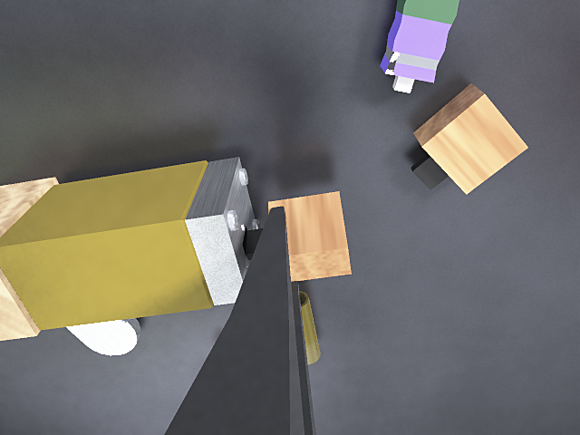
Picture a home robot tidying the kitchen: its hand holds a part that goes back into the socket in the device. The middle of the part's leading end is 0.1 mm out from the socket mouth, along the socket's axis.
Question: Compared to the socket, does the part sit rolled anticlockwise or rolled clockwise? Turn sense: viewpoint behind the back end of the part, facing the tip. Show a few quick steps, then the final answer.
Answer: Across its tip, its midline runs from (247, 256) to (248, 234)
Matched to the socket, that would run from (246, 253) to (248, 237)
So it's rolled about 14° anticlockwise
Answer: Anticlockwise
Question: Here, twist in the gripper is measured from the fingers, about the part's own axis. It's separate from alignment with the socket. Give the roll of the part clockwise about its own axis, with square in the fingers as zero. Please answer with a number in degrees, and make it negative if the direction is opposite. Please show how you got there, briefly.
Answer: Across its tip, its midline runs from (247, 256) to (248, 234)
Square in the fingers, that would run from (246, 253) to (248, 237)
So it's rolled about 14° anticlockwise
Answer: -14
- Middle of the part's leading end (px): (247, 245)
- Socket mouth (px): (245, 240)
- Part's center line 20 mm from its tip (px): (305, 237)
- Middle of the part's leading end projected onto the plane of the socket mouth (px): (247, 245)
